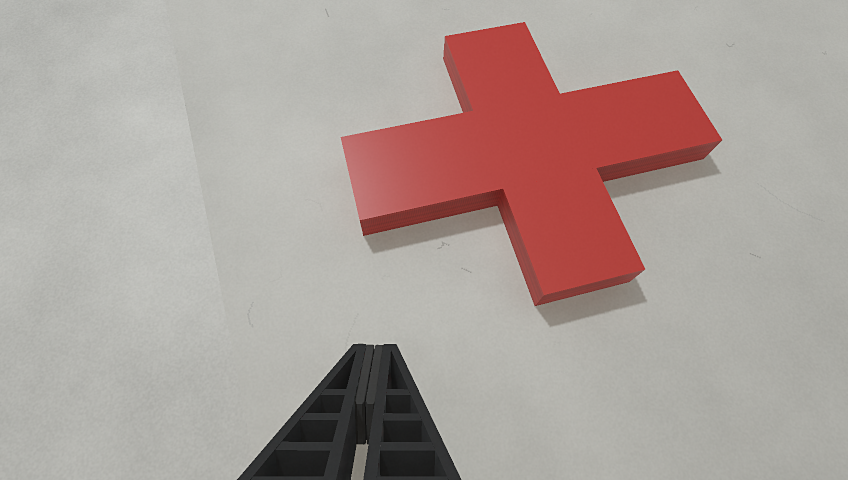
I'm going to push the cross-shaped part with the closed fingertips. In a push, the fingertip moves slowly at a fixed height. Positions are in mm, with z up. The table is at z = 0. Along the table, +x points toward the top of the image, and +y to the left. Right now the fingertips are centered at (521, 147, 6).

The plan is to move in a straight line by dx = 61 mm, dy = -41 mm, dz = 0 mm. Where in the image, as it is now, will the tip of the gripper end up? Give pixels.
(518, 160)

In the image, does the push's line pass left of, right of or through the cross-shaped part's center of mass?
Through it

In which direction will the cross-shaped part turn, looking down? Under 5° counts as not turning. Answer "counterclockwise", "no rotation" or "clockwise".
no rotation
